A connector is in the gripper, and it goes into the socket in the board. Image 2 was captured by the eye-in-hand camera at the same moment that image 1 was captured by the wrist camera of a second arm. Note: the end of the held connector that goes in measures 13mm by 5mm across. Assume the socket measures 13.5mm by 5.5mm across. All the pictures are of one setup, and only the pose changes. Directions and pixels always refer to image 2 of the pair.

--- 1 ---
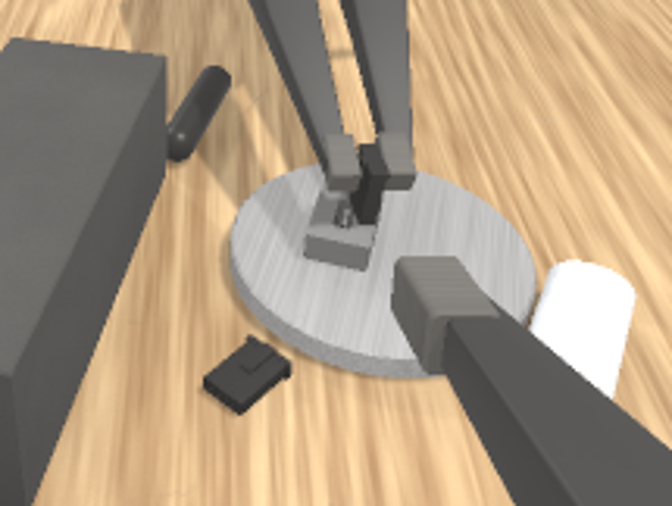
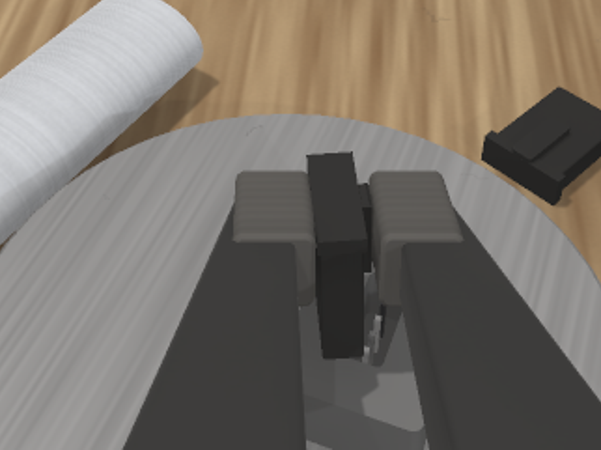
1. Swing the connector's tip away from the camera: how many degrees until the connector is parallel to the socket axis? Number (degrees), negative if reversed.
+3
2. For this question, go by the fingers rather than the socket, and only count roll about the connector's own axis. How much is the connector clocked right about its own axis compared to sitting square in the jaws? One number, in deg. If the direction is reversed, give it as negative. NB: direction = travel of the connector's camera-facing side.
+3
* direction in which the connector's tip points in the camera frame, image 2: [0.05, 0.85, 0.53]

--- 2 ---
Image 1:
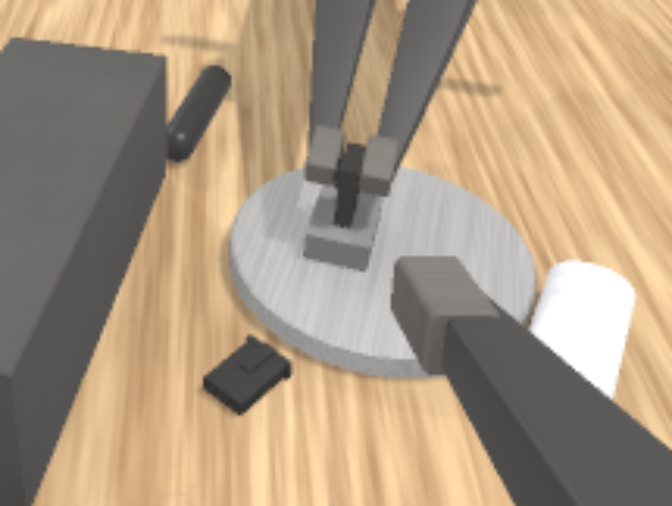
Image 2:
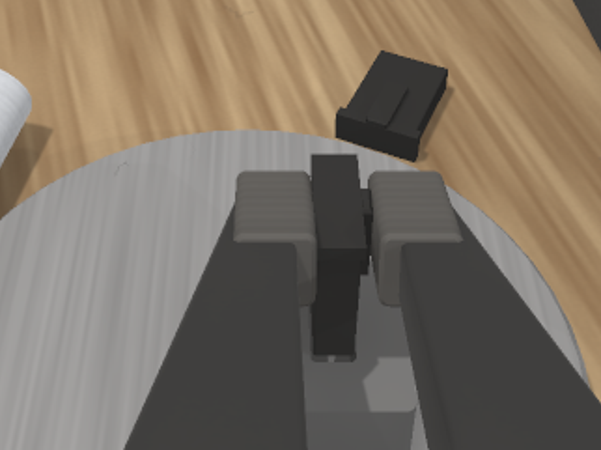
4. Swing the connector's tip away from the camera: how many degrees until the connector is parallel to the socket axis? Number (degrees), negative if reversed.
0
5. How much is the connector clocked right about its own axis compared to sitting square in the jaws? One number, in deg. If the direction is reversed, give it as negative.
0
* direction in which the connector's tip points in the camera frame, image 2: [0.00, 0.81, 0.59]
